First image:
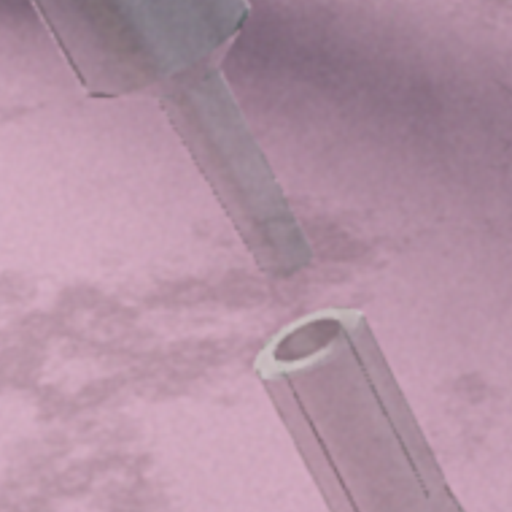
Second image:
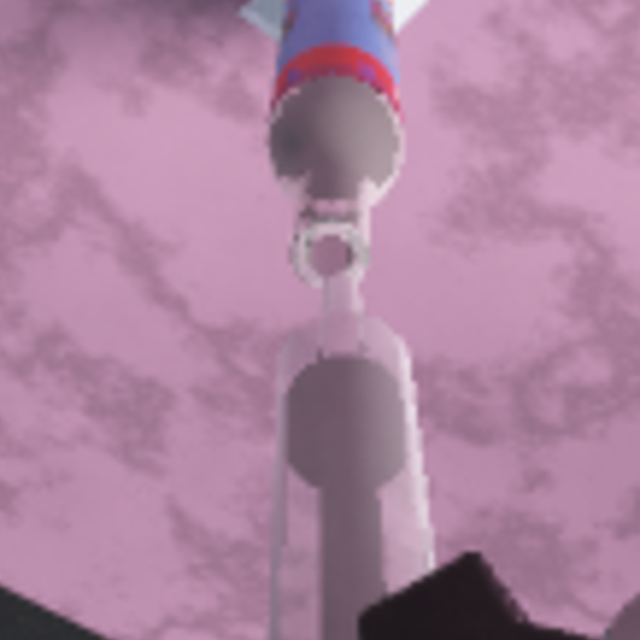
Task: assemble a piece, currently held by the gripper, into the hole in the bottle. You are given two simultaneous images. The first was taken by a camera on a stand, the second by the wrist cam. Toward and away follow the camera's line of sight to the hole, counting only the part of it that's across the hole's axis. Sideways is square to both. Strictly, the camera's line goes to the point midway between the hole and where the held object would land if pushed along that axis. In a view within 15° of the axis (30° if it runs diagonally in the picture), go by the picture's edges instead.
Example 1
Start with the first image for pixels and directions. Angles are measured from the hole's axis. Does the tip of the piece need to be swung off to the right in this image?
No.

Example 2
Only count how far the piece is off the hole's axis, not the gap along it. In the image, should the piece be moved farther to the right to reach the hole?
No

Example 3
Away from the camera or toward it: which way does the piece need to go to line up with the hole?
toward
